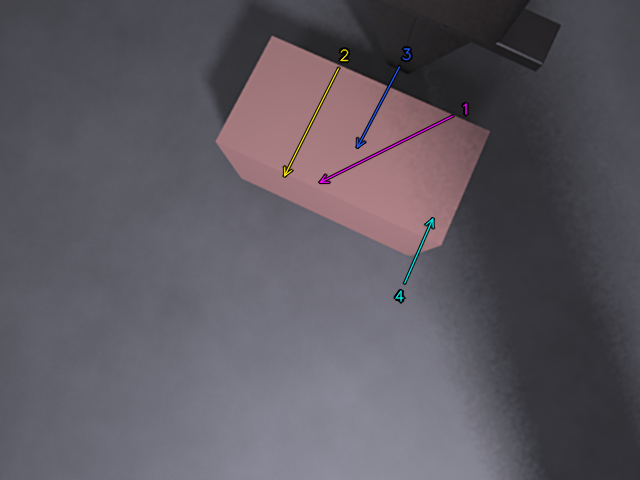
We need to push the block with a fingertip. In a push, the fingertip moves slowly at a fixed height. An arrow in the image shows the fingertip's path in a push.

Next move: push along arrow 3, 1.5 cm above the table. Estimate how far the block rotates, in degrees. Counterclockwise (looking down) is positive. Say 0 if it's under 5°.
0
